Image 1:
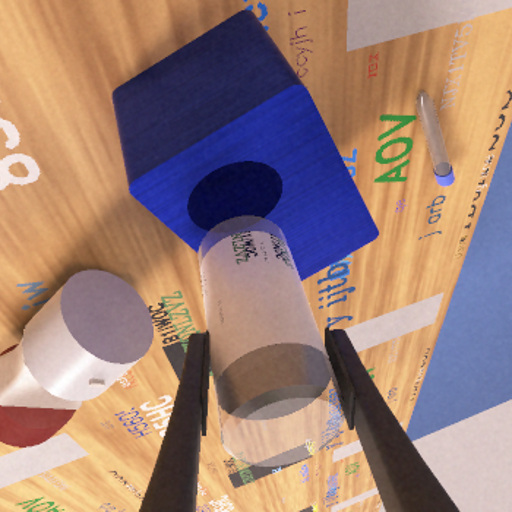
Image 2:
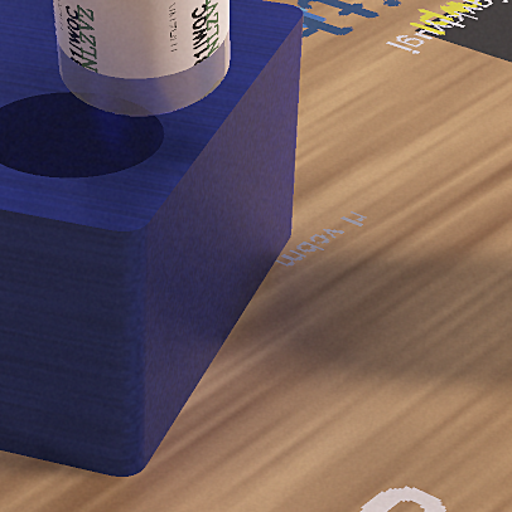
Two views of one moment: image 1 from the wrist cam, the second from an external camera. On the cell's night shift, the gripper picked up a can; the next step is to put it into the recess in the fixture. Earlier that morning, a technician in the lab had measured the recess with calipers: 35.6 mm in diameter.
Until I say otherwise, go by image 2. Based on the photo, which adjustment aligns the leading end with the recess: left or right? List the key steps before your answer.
Leading end at (144, 68), recess at (70, 133)
Gap along the axis ≈ 7.6 mm
Pushed straight in, it lands at (144, 103)
Its miss has a component of 73.3 px right
Scale that way ≈ 5.18 px/mm
Offset = 73.3 / 5.18 = 14.2 mm
Answer: Left

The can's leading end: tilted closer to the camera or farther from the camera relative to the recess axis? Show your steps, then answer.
If it were straight, the can would be seen about 64° from end-on
It's seen about 51° from end-on
Its rear end leans 64 - 51 = 13° closer to the camera, so its leading end points farther from the camera
Answer: Farther

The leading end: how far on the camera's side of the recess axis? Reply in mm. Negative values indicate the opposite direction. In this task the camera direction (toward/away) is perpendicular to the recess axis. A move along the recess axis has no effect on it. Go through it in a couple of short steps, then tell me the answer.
Image 2: leading end at (144, 68), recess at (70, 133)
Image 1: leading end at (242, 248), recess at (236, 198)
Let g be the gap along the axis, d the offset away from image 2's camera, and s the offset to the right in image 2
s ≈ 14.1 mm
In image 2 it looks 12.4 mm out along the axis: 0.89 g + 0.46 d - 0.01 s = 12.4
In image 1 it looks -4.8 mm across the axis (right is positive): 0.55 d - 0.83 s = -4.8
Solving: g = 7.6 mm, d = 12.6 mm
Answer: -12.6
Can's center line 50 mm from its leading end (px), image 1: (269, 361)
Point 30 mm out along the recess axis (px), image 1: (262, 264)
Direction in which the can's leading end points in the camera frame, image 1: [-0.19, -0.51, 0.84]
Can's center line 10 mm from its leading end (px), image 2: (142, 26)
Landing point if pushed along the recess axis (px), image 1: (236, 232)

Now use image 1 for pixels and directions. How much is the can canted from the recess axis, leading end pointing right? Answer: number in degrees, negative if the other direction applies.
5

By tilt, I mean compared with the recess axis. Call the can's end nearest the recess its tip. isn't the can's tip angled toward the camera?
no
